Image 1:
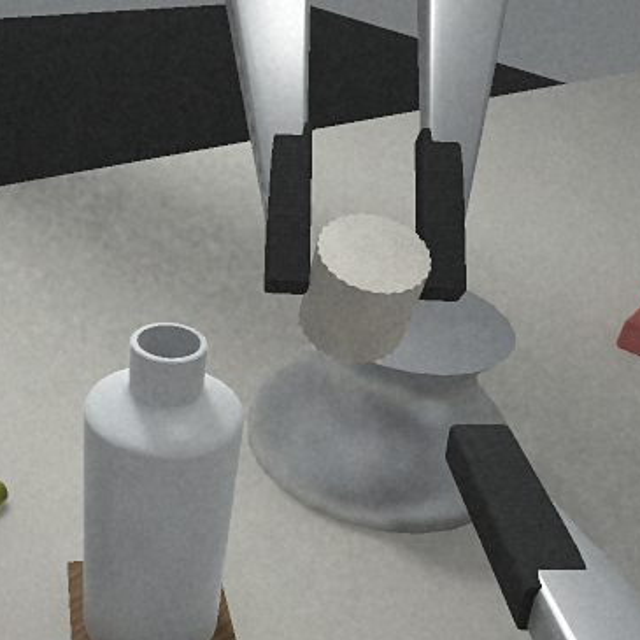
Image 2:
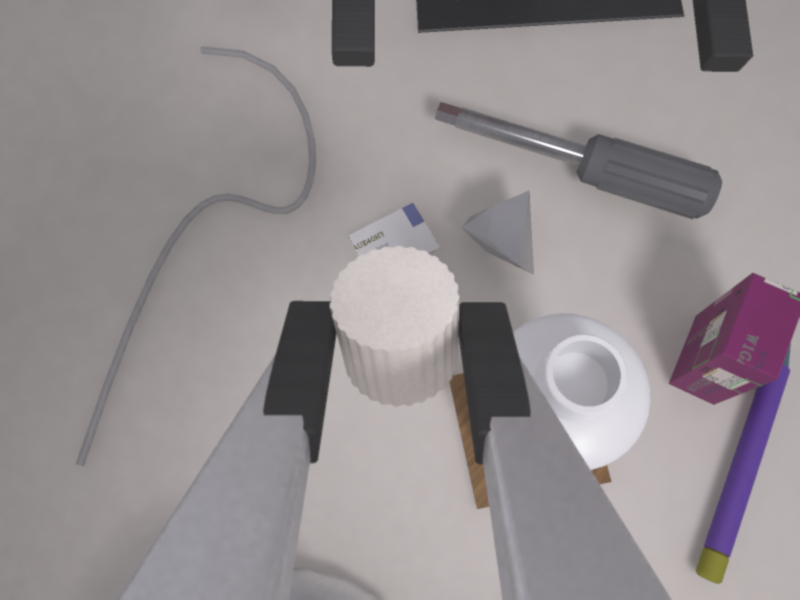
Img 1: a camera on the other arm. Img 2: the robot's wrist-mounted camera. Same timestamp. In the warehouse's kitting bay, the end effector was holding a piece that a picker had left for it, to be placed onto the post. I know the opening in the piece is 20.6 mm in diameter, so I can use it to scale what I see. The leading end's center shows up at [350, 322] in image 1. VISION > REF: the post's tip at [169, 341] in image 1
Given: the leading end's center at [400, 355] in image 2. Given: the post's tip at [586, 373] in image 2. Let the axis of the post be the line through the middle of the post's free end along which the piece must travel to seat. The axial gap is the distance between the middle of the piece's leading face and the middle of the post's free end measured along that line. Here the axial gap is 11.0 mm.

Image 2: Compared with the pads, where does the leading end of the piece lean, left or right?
right

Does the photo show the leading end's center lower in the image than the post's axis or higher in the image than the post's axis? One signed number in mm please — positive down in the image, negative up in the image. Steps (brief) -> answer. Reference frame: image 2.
Leading end at [400, 355], post at [586, 373]
Gap along the axis ≈ 11.0 mm
Pushed straight on, it lands at [402, 365]
Its miss has a component of 9.3 px up in the image
Scale that way ≈ 4.02 px/mm
Offset = 9.3 / 4.02 = 2.3 mm
Answer: -2.3

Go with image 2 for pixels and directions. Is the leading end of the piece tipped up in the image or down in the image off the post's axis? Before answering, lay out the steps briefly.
Leading end at [400, 355]
20 mm back along its center line: [395, 305]
If it were straight, that would be at [396, 332]
The difference has a component of 28.2 px up in the image
At about 4.69 px/mm, that's 28.2 / 4.69 = 6.0 mm
Its tail end leans asin(6.0 / 20) = 17° that way, so its leading end points down in the image
Answer: down
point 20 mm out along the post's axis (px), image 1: [173, 270]
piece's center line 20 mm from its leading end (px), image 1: [370, 263]
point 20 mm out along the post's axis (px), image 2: [607, 354]
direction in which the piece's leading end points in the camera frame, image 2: [0.06, 0.58, 0.81]
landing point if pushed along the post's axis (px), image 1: [343, 360]

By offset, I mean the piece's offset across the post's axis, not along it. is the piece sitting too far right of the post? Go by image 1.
yes

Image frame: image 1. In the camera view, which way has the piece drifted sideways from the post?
To the right
